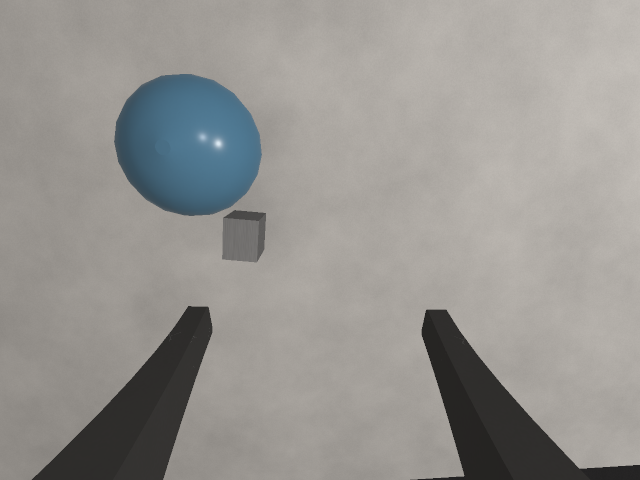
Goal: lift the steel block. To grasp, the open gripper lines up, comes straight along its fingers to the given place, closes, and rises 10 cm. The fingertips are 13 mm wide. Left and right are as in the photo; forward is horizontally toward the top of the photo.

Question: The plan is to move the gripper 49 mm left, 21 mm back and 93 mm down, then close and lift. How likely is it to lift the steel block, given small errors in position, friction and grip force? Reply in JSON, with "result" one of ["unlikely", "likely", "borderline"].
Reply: {"result": "unlikely"}

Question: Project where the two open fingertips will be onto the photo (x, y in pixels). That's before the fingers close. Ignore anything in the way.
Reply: [183, 279] and [305, 281]
